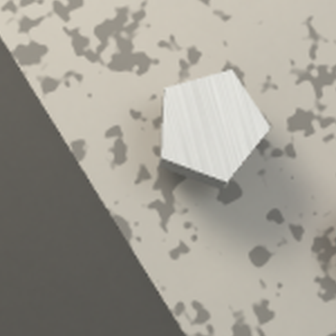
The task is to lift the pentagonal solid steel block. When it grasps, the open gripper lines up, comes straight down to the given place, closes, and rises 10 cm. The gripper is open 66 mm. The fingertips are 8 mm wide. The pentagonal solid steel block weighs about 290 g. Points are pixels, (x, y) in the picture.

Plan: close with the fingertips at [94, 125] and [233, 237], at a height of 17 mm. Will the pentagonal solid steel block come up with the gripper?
No.
